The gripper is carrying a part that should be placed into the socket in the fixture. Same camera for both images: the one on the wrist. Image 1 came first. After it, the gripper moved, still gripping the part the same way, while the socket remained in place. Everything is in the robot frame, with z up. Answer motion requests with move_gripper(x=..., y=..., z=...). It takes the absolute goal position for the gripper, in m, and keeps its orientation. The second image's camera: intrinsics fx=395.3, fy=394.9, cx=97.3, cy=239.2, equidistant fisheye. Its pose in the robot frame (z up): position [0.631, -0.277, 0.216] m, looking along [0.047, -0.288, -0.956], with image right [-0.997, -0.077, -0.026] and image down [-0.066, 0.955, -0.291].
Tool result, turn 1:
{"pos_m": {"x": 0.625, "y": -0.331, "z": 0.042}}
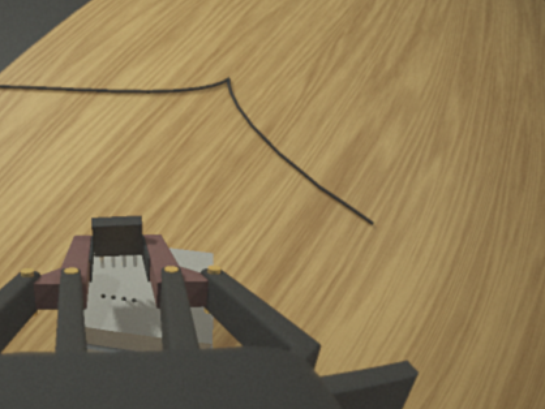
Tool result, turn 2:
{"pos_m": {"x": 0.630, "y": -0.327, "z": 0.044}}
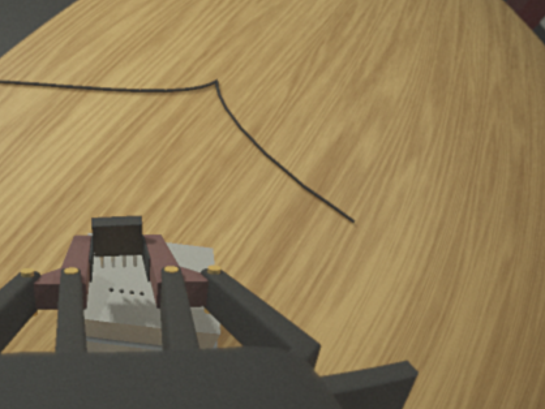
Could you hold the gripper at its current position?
move_gripper(x=0.630, y=-0.327, z=0.044)
